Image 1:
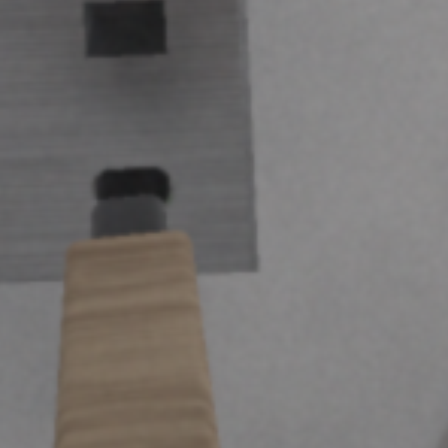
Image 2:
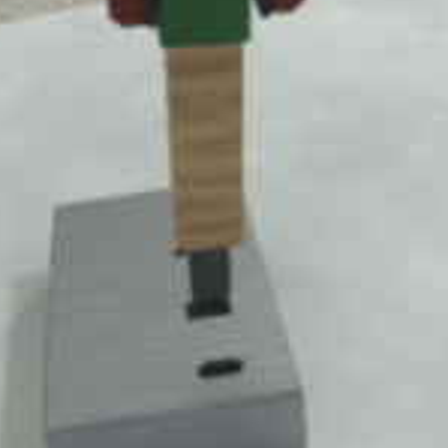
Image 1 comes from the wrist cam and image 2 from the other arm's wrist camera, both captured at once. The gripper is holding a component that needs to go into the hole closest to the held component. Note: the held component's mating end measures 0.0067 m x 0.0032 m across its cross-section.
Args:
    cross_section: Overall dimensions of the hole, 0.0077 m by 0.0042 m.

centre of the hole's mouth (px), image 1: x=132, y=191
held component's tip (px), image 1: x=128, y=214
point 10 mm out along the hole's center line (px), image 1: x=129, y=245
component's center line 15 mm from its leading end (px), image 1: x=132, y=314
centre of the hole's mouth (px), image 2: x=219, y=366
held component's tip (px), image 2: x=210, y=294
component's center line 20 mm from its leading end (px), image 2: x=206, y=185
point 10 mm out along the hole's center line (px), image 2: x=214, y=319
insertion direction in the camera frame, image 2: [-0.03, 0.75, 0.66]
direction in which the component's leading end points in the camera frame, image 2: [-0.07, 0.76, 0.65]
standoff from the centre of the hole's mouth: 12.1 mm
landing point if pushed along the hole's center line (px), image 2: x=217, y=351
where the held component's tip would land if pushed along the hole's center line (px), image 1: x=131, y=151
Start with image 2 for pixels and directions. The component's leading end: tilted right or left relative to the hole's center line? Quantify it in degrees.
3 deg left
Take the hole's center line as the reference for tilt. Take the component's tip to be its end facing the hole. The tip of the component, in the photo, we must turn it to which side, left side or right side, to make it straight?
right
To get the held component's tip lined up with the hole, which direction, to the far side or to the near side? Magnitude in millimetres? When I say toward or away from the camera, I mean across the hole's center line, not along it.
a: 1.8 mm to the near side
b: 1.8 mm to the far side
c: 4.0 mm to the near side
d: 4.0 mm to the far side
c
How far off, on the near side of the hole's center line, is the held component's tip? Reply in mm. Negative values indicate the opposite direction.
-4.0
